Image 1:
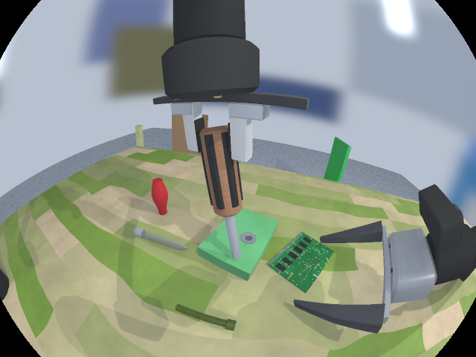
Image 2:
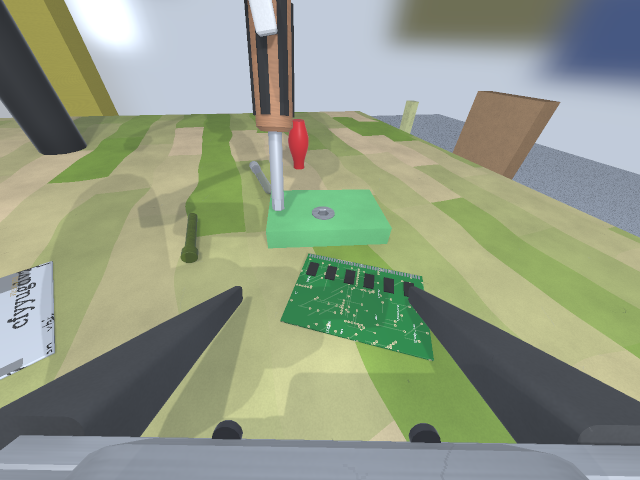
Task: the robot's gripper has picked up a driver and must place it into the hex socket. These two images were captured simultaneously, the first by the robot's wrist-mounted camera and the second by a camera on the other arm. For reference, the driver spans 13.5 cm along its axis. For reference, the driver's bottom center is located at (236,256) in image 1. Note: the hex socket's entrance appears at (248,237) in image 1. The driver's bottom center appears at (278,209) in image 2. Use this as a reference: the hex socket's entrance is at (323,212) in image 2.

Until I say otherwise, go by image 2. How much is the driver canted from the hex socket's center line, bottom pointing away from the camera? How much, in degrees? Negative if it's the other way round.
-14
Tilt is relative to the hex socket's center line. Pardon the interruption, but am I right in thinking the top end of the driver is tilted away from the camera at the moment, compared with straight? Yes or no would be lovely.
Yes
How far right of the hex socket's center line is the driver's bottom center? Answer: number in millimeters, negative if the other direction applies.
-39
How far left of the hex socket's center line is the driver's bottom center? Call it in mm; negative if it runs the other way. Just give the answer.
39
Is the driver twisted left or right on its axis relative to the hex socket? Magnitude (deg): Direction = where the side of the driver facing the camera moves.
Can't tell exactly from this view: somewhere between 9° left and 23° right. A closer look or another angle would help.
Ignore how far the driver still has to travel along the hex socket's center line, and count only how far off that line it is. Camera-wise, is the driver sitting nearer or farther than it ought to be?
nearer
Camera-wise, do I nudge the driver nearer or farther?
farther
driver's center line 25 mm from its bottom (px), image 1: (233,239)
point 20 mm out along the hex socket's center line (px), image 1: (250,226)
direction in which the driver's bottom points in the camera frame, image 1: [0.12, 0.94, 0.32]
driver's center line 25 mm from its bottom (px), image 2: (277,179)
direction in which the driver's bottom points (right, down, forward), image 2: [-0.04, 0.90, 0.43]
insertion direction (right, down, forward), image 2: [-0.04, 0.77, 0.64]
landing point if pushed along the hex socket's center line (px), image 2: (278,215)
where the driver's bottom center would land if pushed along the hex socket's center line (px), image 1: (236,259)
